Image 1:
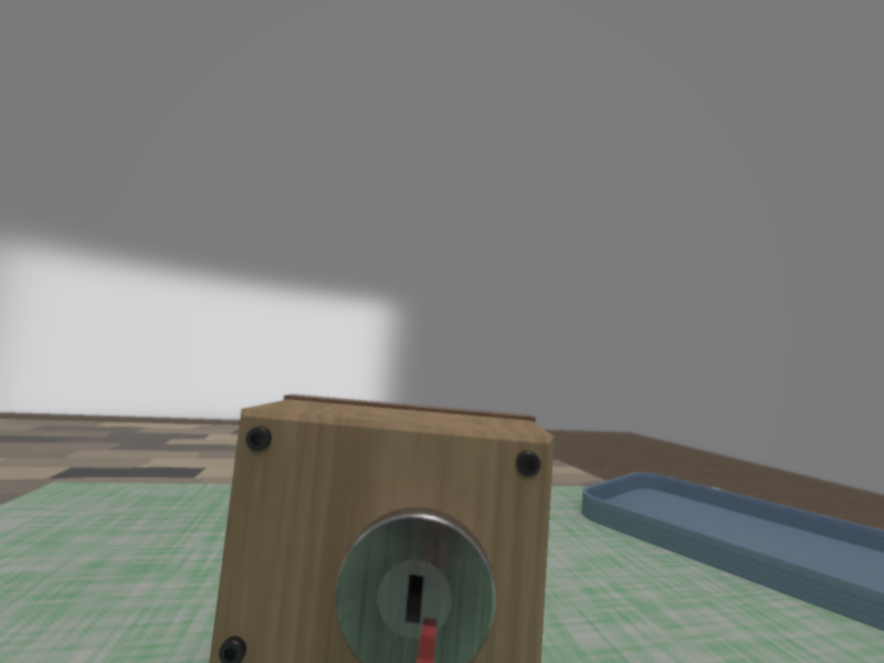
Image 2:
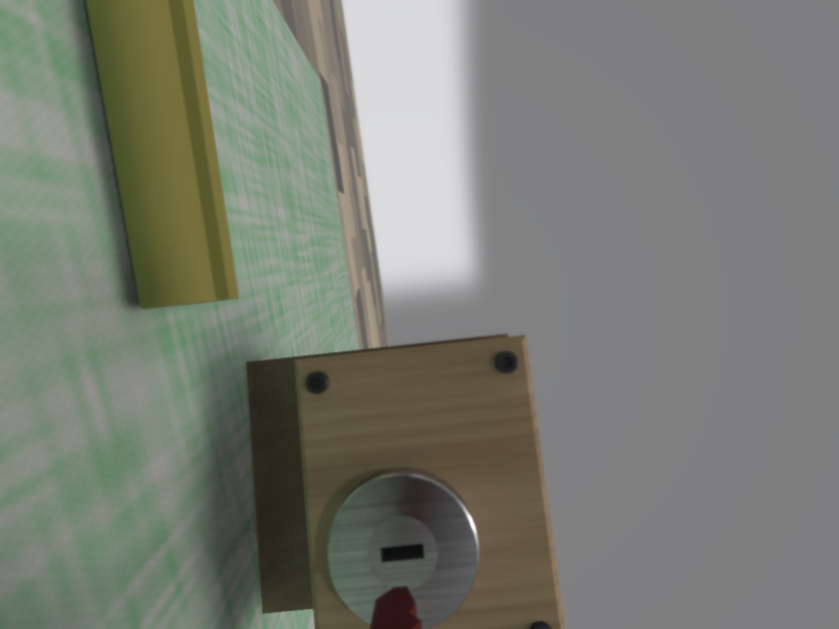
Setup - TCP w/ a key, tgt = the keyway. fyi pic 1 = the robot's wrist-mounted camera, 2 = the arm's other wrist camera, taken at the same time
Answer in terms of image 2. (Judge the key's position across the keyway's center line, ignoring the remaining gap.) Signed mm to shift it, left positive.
1 mm

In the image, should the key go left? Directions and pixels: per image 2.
Yes

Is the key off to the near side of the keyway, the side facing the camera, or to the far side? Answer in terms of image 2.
far
